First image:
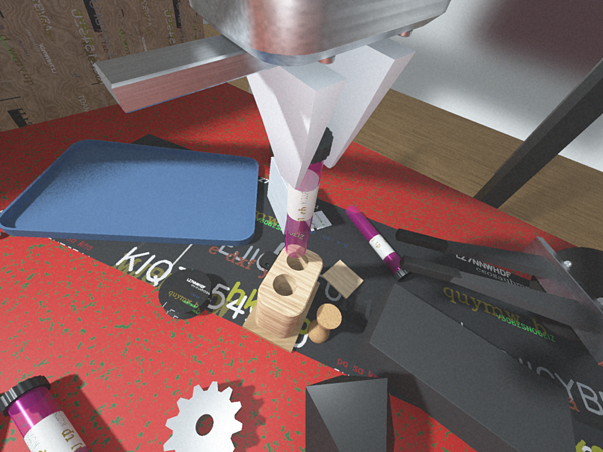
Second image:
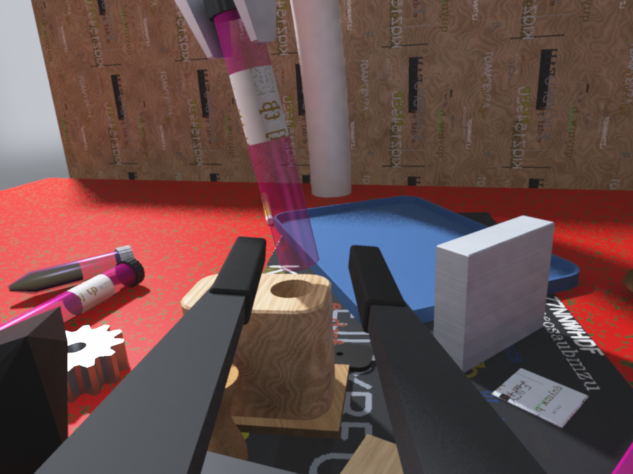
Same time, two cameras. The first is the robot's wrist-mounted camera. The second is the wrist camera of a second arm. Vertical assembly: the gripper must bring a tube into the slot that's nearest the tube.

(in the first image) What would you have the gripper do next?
Tilt the tube's upper end 4° right and 10° away from the camera, pivoting on its tip. Move the tube 4.4 mm right and 4.5 mm towards the camera. Then guide it straight in.
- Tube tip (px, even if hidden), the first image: [295, 249]
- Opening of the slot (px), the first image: [297, 260]
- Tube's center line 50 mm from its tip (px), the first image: [299, 216]
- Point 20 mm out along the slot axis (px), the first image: [301, 247]
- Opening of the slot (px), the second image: [291, 288]
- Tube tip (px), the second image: [300, 264]
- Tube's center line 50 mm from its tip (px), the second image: [272, 157]
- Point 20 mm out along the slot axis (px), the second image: [288, 247]
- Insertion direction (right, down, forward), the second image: [0.05, 0.94, 0.32]
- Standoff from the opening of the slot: 9.5 mm
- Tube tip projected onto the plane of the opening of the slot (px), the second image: [301, 283]
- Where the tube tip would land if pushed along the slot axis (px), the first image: [294, 255]
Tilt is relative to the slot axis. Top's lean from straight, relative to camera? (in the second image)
5° away from the camera.
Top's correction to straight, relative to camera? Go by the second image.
5° toward the camera.
